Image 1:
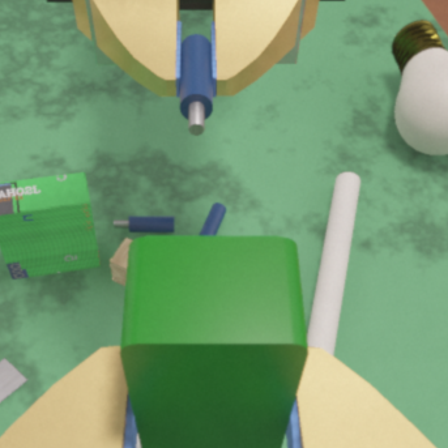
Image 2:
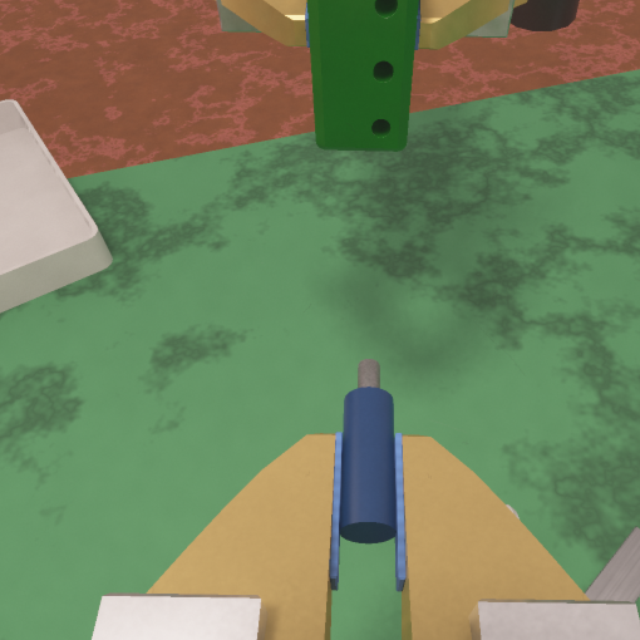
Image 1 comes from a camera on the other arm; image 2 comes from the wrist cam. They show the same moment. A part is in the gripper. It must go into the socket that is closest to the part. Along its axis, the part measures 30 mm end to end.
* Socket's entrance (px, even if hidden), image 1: (184, 371)
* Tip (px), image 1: (196, 129)
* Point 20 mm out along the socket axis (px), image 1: (186, 281)
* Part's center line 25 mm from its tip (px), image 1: (196, 60)
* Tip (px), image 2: (369, 365)
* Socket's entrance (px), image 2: (381, 128)
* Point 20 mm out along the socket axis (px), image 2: (380, 188)
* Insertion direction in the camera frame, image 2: [0.02, -0.87, 0.49]
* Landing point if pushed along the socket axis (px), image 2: (373, 129)
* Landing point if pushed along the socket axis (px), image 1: (194, 372)
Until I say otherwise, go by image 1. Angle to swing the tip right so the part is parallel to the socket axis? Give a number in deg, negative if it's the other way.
-0.5
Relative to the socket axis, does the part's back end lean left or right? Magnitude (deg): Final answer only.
Left, 0.5°
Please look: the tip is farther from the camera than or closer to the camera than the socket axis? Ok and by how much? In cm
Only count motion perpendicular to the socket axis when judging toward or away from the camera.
Farther, 0.02 cm
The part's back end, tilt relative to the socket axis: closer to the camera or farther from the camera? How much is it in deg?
Closer, 2.3°
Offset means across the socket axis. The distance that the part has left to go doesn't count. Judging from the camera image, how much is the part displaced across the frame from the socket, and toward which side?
1.7 mm toward the right
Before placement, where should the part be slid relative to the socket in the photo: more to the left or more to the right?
It should be slid more to the left.
